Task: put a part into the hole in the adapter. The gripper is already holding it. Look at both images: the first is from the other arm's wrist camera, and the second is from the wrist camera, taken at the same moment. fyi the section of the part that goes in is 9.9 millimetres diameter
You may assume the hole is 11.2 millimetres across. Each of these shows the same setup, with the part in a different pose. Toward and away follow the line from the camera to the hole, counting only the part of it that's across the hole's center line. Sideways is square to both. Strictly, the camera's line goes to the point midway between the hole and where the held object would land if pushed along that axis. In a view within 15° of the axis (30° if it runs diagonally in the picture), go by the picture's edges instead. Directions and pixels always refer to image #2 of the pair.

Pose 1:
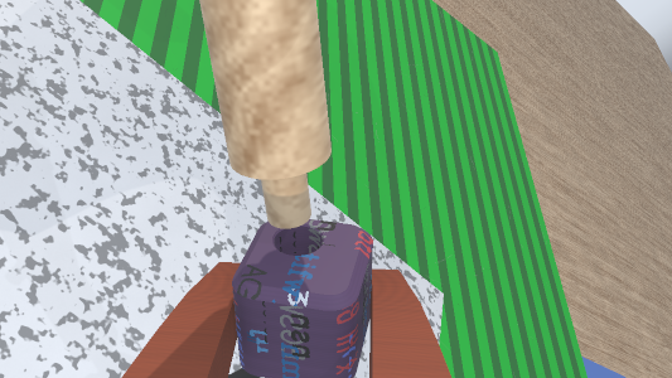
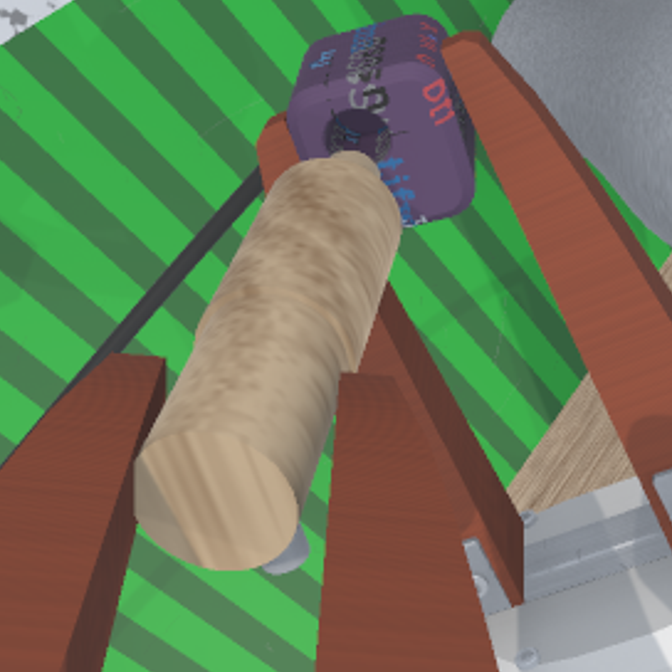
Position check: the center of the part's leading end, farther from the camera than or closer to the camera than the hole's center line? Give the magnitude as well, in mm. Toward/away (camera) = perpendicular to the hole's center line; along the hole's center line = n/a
farther, 2.8 mm

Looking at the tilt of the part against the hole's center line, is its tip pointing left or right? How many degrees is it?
right, 5.9 degrees
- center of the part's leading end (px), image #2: [352, 176]
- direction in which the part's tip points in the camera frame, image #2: [0.17, -0.46, 0.87]
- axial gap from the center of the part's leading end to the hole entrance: 8.0 mm

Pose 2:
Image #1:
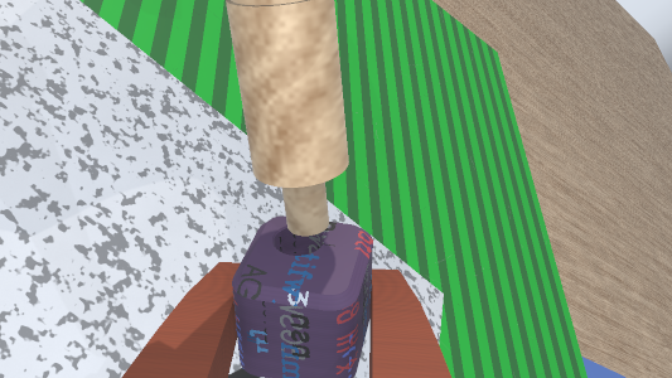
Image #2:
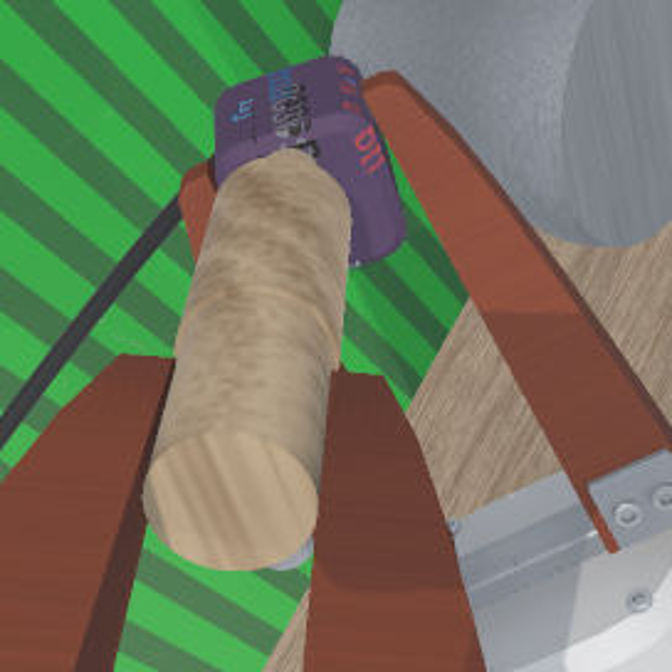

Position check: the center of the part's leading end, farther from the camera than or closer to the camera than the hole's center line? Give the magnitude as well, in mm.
closer, 4.3 mm

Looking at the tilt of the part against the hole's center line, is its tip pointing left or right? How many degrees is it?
right, 7.3 degrees
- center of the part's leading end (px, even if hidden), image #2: [290, 173]
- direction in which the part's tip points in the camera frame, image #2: [0.02, -0.47, 0.88]
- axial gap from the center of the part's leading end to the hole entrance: 1.2 mm

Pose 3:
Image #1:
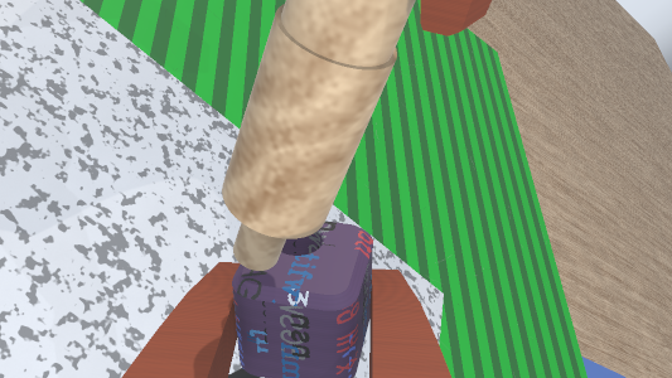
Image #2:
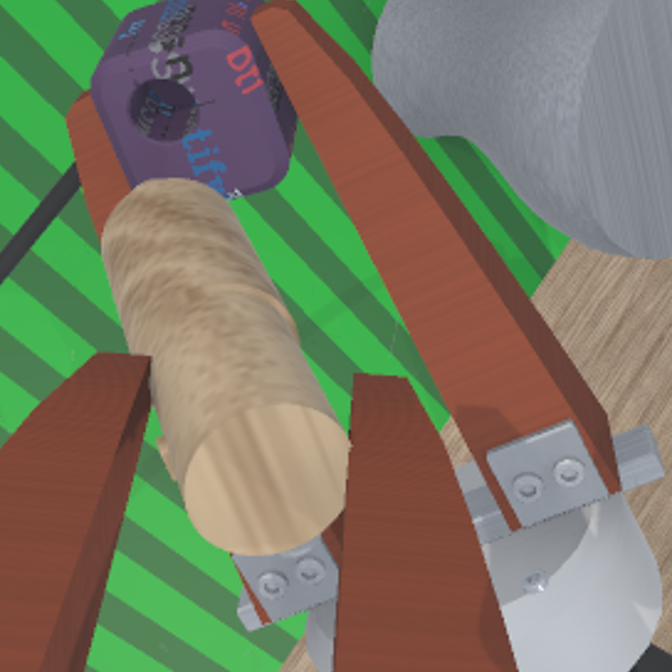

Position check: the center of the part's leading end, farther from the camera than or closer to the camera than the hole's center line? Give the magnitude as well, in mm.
farther, 14.0 mm

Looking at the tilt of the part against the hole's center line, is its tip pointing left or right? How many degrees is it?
left, 15.3 degrees
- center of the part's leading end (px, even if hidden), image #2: [155, 205]
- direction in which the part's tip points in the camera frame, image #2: [-0.30, -0.38, 0.88]
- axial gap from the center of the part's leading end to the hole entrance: 5.1 mm
